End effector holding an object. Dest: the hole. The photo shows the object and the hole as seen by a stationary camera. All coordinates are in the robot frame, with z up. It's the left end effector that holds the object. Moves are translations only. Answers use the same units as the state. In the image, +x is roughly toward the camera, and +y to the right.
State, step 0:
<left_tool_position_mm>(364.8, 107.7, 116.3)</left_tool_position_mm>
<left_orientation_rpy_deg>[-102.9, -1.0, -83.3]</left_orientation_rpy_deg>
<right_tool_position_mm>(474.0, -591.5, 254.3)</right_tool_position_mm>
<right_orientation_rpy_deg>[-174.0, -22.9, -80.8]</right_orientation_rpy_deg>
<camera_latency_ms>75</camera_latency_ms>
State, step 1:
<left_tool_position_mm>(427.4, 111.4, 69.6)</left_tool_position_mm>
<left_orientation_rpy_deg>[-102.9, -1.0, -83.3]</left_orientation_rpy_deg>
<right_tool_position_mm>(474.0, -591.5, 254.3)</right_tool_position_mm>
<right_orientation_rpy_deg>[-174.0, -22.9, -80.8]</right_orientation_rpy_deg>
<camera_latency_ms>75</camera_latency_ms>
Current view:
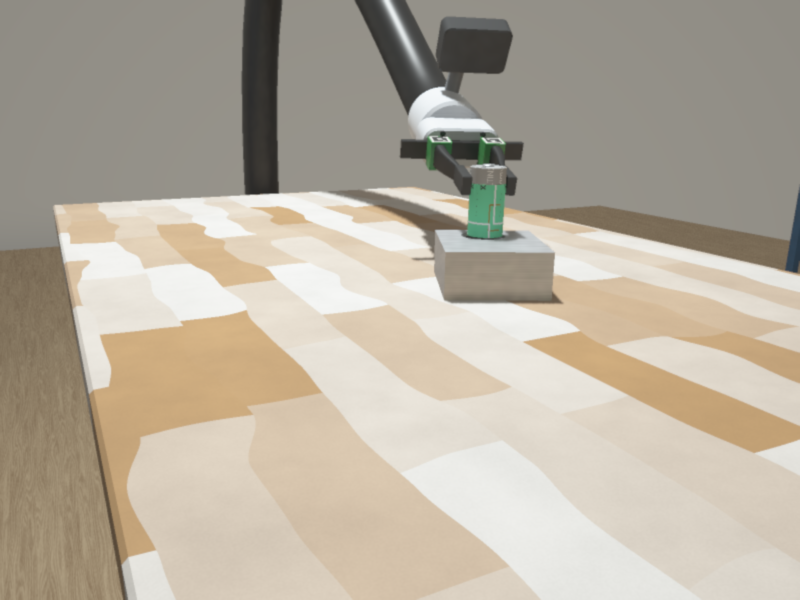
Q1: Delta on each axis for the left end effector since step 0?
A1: (62.6, 3.7, -46.7)
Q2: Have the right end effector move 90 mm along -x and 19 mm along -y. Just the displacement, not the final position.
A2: (-90.0, -19.0, 0.0)
